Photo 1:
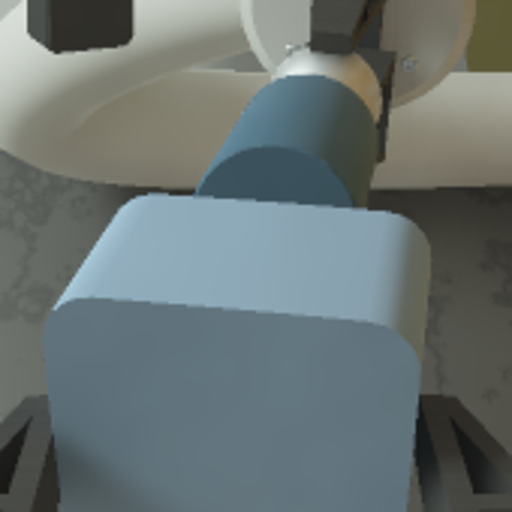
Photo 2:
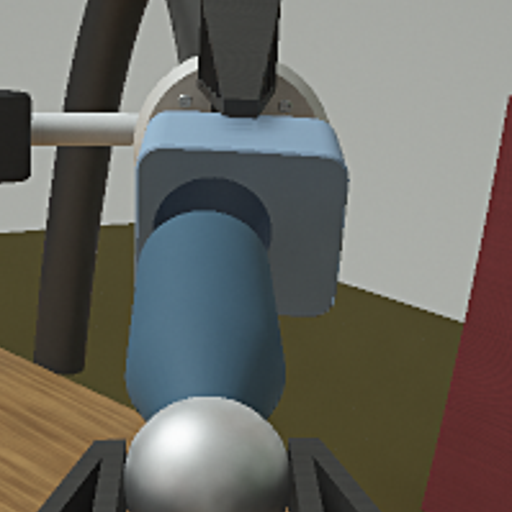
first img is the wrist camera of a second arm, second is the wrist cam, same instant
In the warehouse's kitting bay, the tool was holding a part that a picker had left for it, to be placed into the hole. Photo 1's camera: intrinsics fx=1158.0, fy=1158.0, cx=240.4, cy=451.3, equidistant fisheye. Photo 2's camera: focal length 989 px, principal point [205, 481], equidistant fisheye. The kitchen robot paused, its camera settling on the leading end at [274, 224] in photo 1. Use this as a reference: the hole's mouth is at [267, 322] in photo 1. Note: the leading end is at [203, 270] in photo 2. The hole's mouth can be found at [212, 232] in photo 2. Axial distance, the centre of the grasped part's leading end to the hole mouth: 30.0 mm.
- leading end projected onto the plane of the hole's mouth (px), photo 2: [207, 217]
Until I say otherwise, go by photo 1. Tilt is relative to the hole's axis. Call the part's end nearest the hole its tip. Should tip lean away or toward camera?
away
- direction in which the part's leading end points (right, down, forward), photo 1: [-0.18, 0.54, -0.82]
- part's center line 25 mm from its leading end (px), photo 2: [204, 326]
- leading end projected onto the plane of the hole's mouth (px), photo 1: [240, 312]
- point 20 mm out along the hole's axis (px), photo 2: [210, 267]
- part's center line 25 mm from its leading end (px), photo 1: [295, 172]
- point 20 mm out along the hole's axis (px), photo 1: [288, 259]
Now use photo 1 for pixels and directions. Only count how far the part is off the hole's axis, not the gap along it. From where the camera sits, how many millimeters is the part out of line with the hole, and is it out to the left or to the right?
4 mm, to the left
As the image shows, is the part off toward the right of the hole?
No
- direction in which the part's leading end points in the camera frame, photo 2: [-0.01, -0.60, 0.80]
